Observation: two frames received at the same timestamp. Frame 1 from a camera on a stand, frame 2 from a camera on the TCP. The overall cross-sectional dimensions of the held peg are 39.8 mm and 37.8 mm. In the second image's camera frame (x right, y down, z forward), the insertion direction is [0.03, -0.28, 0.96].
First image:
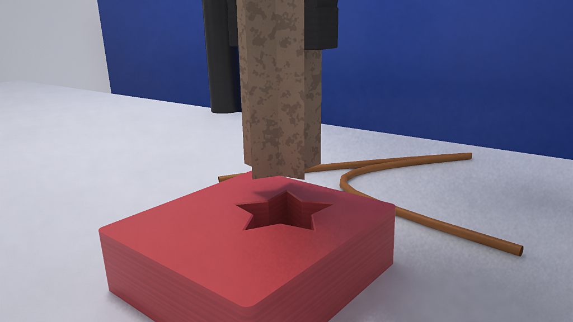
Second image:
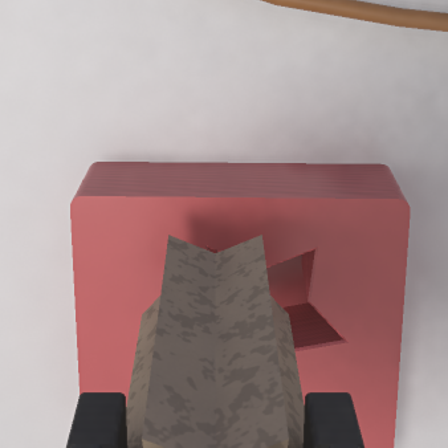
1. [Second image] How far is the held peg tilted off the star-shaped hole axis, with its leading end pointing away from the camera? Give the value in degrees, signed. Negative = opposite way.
0
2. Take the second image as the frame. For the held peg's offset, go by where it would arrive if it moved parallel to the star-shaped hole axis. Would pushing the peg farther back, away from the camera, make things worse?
No
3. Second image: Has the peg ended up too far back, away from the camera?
No
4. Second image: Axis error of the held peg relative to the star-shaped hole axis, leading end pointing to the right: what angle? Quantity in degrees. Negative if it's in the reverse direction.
-2
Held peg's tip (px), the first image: (281, 167)
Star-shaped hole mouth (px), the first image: (282, 210)
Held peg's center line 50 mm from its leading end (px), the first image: (279, 67)
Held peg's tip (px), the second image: (215, 292)
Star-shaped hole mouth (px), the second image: (261, 315)
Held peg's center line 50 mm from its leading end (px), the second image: (215, 403)
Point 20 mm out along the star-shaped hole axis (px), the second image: (262, 352)
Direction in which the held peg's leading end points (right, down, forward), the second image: [0.00, -0.28, 0.96]
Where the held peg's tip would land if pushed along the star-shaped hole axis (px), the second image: (216, 268)
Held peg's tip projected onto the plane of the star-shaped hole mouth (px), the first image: (282, 194)
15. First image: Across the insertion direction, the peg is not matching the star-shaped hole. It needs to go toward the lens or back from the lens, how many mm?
Toward the lens, 19 mm.
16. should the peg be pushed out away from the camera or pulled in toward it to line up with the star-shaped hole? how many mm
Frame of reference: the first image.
pulled in toward the camera, 19 mm
